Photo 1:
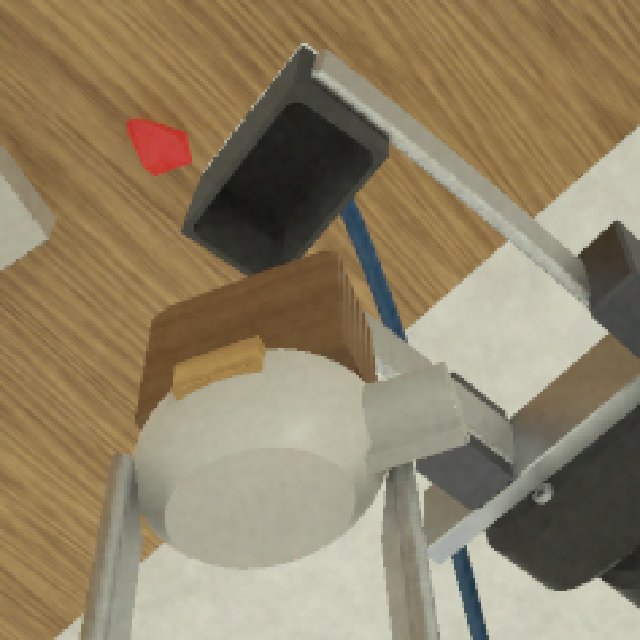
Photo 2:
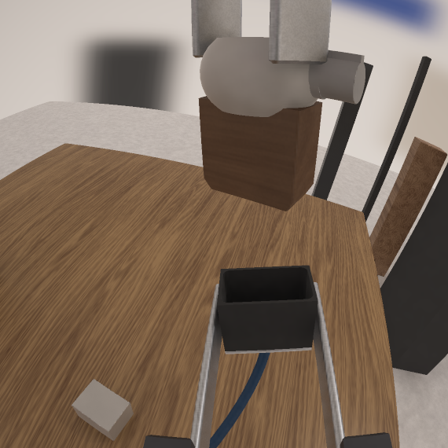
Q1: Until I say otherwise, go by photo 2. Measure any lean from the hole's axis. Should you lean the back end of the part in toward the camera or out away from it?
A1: away

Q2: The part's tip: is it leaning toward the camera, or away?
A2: away

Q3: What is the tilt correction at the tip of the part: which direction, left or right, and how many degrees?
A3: Right, 3.0°

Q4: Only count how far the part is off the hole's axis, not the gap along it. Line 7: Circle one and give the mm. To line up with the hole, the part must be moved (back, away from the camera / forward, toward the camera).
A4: Back, away from the camera, 1.8 mm

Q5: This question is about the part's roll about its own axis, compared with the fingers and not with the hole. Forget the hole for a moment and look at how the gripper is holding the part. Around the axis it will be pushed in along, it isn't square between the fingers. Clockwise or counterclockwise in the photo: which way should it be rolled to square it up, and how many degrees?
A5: clockwise, 22.5 degrees

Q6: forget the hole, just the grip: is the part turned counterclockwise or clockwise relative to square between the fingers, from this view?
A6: counterclockwise

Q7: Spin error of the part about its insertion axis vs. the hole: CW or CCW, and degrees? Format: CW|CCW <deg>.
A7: CW 32.3

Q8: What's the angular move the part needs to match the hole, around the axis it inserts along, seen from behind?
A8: 32.3 degrees counterclockwise

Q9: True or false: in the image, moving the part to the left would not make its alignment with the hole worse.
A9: False
